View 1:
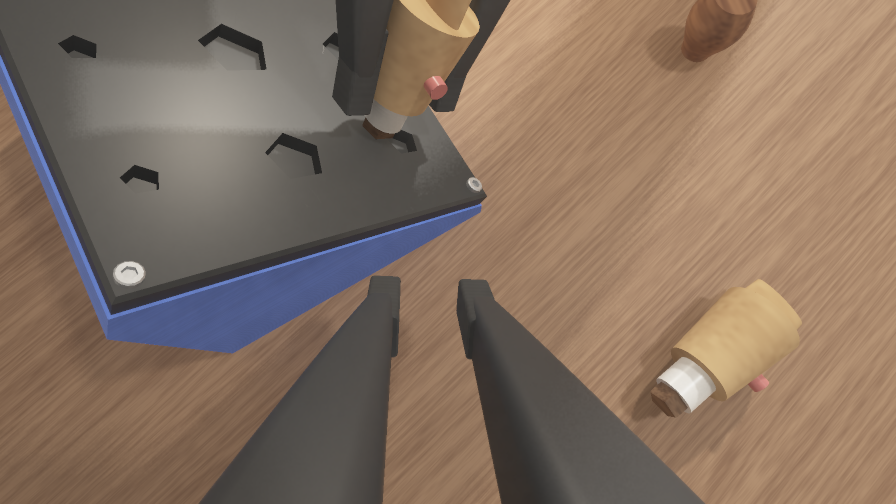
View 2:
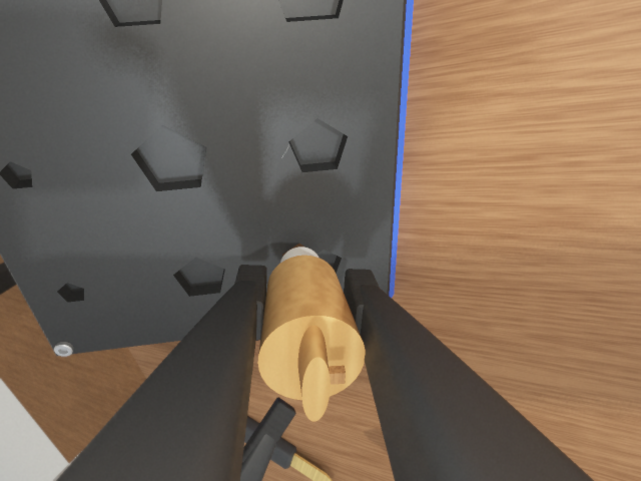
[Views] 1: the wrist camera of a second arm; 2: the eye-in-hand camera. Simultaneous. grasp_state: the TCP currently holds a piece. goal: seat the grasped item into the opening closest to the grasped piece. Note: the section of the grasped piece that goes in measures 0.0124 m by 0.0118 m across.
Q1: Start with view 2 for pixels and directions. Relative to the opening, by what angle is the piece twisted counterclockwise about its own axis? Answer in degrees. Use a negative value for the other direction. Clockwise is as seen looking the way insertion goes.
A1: -5
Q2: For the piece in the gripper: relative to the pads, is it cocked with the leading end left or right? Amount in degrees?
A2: 3 degrees left
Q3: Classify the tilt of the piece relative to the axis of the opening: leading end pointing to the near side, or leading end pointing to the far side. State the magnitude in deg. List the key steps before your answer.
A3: Leading end at [299, 257]
50 mm back along its center line: [311, 352]
If it were straight, that would be at [315, 363]
The difference has a component of 11.3 px to the near side
At about 2.38 px/mm, that's 11.3 / 2.38 = 4.7 mm
Its rear end leans asin(4.7 / 50) = 5° that way, so its leading end points to the far side
Answer: 5 degrees to the far side
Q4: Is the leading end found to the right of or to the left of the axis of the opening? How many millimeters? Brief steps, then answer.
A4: Leading end at [299, 257], opening at [324, 264]
Gap along the axis ≈ 1.4 mm
Pushed straight in, it lands at [298, 255]
Its miss has a component of 23.2 px left
Scale that way ≈ 2.65 px/mm
Offset = 23.2 / 2.65 = 8.8 mm
Answer: 8.8 mm left
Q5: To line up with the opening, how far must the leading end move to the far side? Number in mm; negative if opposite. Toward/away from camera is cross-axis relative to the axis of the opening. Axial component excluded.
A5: 6.5
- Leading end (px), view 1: [377, 129]
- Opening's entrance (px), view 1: [402, 140]
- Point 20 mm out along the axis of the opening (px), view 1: [426, 105]
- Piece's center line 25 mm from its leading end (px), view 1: [402, 76]
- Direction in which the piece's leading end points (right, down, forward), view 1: [-0.44, 0.56, 0.70]
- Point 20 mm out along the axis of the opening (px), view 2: [332, 299]
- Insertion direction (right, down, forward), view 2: [-0.13, -0.57, 0.81]
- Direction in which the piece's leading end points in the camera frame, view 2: [-0.11, -0.50, 0.86]
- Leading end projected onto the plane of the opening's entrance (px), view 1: [376, 131]
